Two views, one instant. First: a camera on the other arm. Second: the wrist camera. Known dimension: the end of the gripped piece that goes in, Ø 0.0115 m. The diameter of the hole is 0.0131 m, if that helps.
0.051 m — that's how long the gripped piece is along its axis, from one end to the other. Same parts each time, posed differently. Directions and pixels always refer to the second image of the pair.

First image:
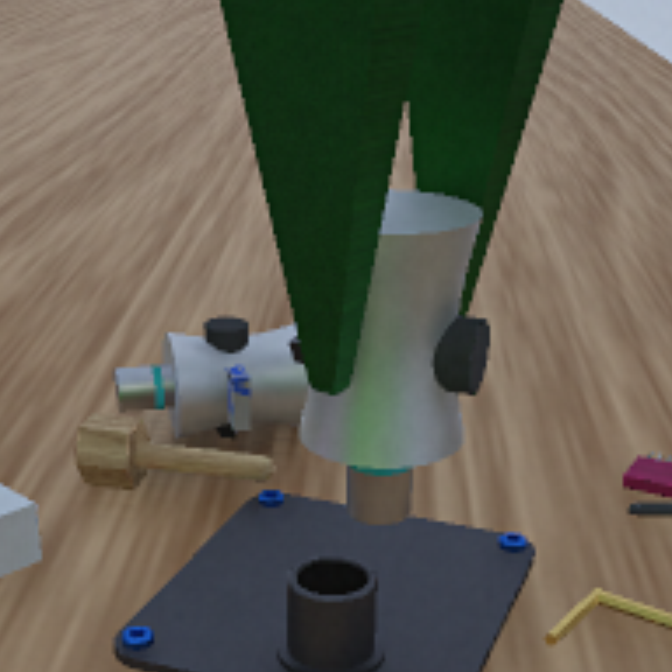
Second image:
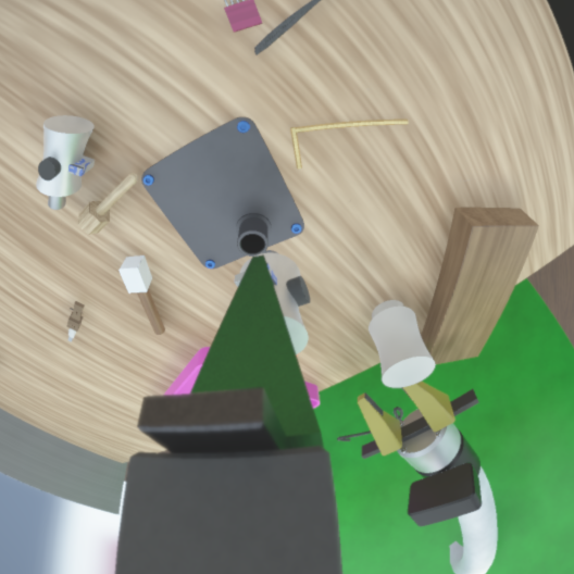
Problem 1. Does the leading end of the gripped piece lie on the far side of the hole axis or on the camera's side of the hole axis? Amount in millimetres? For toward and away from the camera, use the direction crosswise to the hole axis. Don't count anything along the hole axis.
Camera's side, 2.4 mm

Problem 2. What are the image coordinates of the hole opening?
(252, 244)

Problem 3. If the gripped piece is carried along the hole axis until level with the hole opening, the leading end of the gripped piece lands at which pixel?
(269, 241)

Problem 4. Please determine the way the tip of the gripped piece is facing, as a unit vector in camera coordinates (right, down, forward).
[-0.02, -0.71, 0.70]

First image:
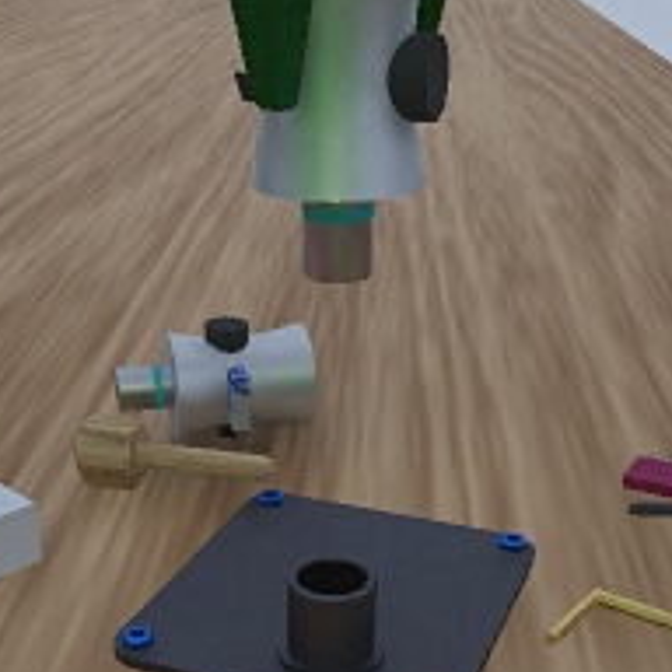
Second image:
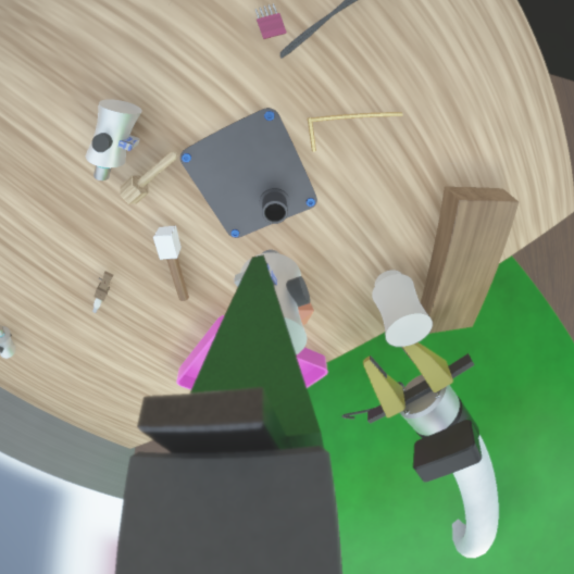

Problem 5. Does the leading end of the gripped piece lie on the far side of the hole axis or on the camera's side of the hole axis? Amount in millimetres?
Camera's side, 3.2 mm

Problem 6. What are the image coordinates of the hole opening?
(274, 213)

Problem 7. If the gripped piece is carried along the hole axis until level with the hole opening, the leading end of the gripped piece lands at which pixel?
(270, 208)

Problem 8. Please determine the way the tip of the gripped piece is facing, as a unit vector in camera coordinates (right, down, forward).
[0.00, -0.72, 0.69]

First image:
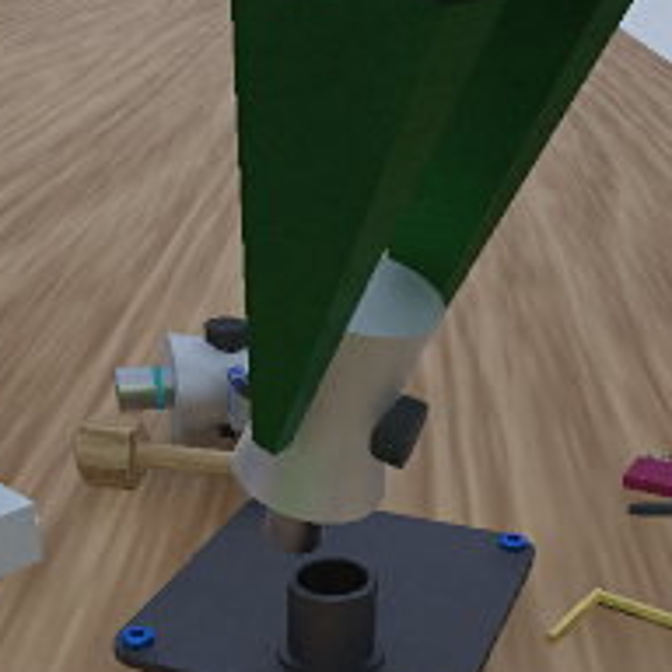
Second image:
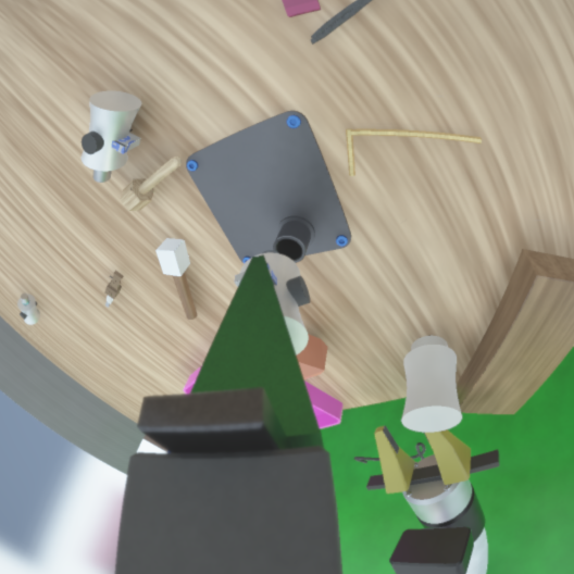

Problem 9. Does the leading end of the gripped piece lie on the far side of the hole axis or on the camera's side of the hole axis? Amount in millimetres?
Far side, 4.9 mm

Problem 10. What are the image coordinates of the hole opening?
(289, 250)

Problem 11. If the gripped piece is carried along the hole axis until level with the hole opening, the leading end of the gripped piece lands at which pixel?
(273, 251)

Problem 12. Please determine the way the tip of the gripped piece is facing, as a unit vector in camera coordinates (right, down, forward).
[-0.02, -0.71, 0.70]

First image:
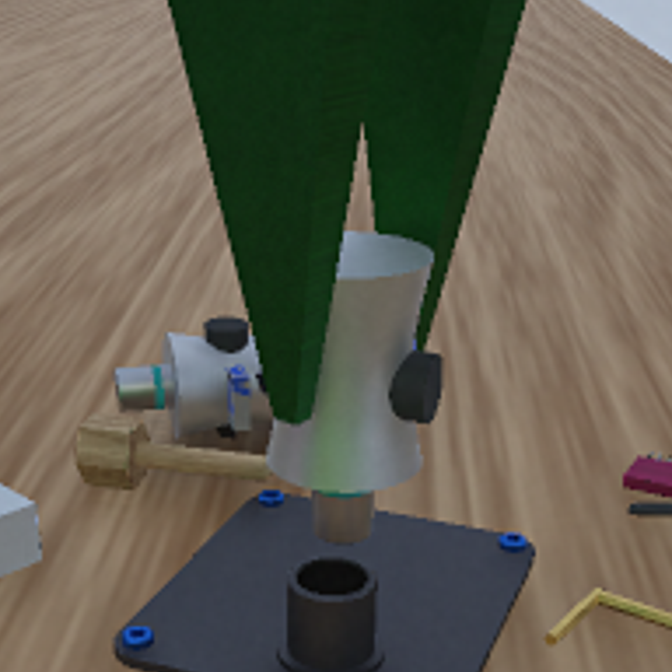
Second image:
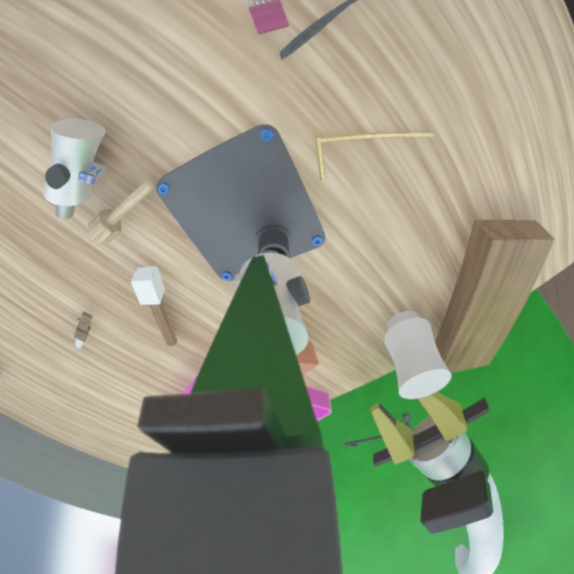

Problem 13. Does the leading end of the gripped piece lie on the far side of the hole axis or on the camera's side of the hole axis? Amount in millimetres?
Camera's side, 4.6 mm

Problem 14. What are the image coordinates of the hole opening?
(273, 258)

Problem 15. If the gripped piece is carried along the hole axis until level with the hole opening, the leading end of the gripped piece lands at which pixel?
(269, 250)

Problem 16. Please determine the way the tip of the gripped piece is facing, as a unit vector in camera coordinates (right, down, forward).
[-0.02, -0.71, 0.70]

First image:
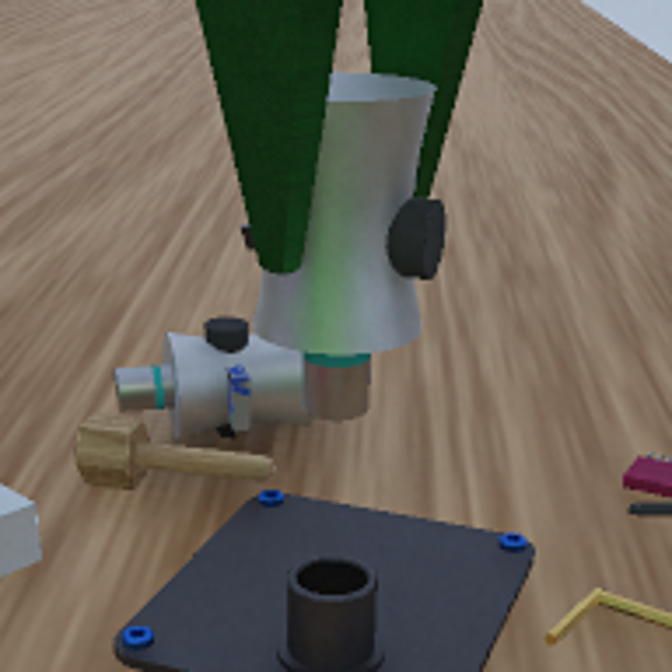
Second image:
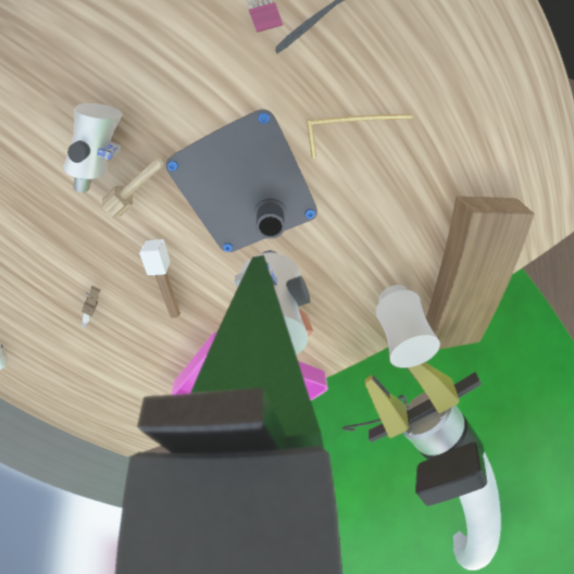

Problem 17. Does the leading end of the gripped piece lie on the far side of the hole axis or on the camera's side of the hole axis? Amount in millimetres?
Camera's side, 0.6 mm

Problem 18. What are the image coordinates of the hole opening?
(270, 227)

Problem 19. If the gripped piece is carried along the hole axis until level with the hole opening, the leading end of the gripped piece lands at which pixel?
(269, 226)

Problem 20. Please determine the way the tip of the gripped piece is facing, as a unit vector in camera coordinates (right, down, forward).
[-0.02, -0.71, 0.70]
